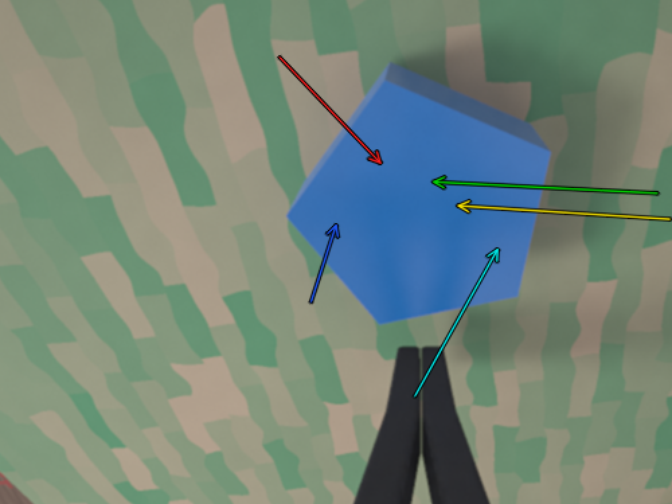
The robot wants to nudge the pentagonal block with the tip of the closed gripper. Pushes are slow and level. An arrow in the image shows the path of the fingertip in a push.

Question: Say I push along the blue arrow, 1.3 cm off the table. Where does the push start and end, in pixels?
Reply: From (311, 302) to (336, 225)

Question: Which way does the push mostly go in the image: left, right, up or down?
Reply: up

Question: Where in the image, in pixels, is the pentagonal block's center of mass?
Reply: (423, 205)

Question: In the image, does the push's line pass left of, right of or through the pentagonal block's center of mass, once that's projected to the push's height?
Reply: Left of it

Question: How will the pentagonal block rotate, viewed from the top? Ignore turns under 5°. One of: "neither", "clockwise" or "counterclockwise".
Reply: clockwise
